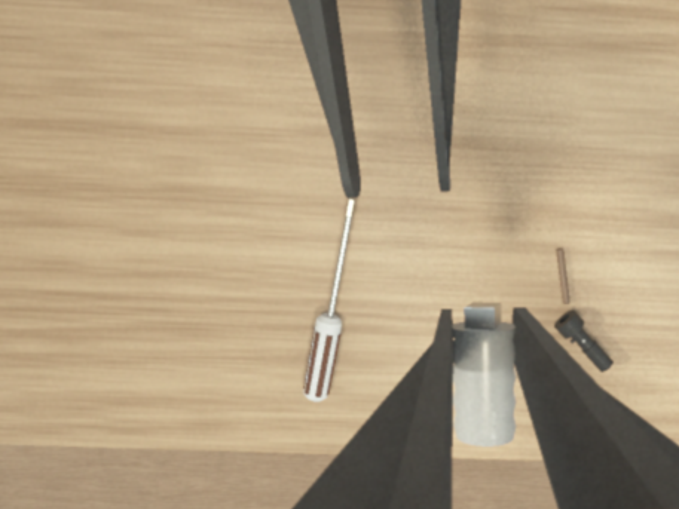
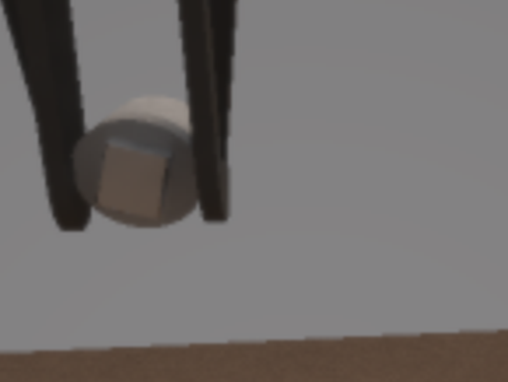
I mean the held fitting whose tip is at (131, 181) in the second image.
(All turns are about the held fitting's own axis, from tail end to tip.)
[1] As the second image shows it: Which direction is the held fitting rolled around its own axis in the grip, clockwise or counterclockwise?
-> Clockwise
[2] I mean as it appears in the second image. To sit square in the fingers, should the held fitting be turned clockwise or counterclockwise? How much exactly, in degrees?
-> Counterclockwise, 17 degrees
